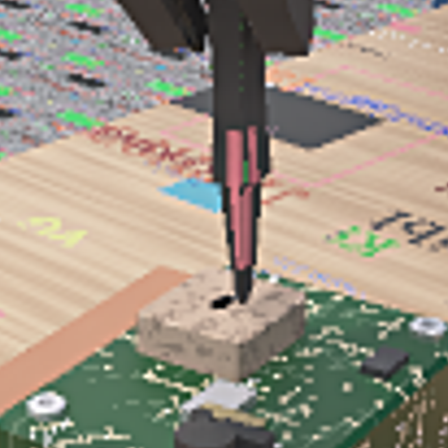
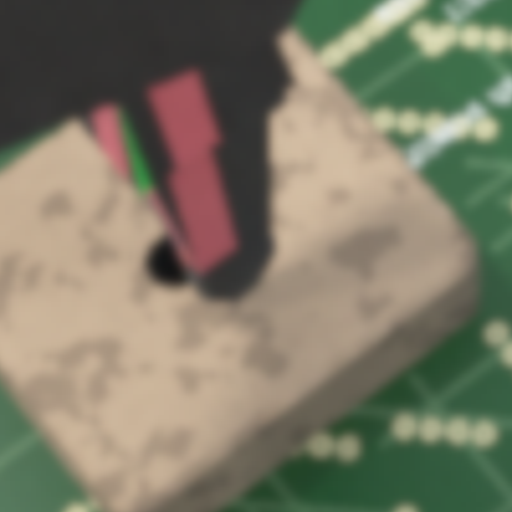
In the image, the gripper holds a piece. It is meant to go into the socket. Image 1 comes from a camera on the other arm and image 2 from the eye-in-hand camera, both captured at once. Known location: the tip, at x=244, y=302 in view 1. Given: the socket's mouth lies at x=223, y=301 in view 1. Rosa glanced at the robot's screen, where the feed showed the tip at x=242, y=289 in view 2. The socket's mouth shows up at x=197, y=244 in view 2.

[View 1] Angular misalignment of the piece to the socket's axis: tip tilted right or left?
right

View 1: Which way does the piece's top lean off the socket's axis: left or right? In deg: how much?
4° left

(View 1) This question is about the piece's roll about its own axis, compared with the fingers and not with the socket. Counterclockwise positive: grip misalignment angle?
-12°

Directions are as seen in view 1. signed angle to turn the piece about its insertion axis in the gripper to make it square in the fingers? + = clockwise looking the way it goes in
-12°

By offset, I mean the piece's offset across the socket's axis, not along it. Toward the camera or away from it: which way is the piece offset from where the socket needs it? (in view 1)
Toward

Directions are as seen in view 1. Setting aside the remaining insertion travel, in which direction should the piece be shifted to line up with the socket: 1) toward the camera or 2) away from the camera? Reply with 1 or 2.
2

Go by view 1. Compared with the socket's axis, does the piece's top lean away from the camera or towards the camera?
away
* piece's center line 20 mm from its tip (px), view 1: x=240, y=158
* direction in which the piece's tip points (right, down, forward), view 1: [0.07, 0.87, 0.48]
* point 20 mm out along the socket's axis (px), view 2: x=140, y=40
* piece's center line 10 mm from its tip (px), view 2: x=208, y=182
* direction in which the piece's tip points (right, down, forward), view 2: [-0.03, 0.55, 0.84]
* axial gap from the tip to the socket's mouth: 0.6 mm
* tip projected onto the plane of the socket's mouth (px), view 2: x=243, y=294
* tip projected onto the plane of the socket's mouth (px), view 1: x=244, y=307

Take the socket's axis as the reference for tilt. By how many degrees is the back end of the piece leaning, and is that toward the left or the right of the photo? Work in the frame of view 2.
2°, toward the left.

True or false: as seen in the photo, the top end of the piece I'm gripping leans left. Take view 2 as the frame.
True
